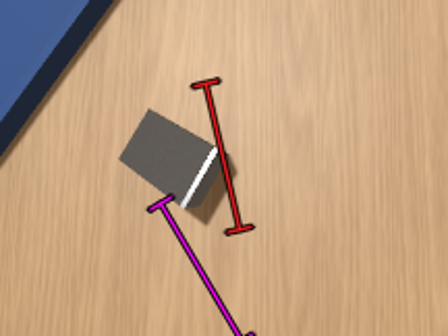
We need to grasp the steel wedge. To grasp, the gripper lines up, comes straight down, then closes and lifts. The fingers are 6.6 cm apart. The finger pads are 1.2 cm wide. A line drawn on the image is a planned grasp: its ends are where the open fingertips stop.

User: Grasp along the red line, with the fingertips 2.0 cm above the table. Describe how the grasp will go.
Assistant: It slips out as the fingers close.
